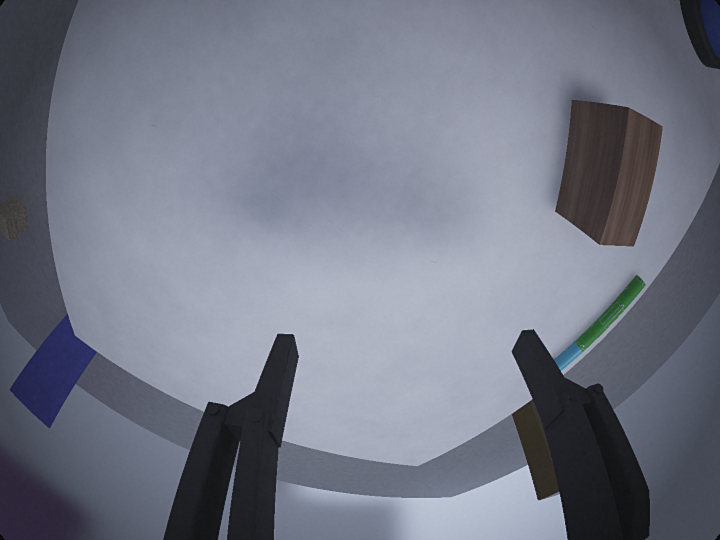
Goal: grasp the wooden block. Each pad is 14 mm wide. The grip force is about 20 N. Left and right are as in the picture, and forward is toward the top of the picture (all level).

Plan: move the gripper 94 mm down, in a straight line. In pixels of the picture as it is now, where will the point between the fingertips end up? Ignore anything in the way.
(393, 243)

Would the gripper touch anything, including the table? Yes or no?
Yes

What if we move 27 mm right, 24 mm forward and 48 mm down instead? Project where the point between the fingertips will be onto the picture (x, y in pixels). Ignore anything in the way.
(456, 243)

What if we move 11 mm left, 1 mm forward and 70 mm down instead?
(380, 259)
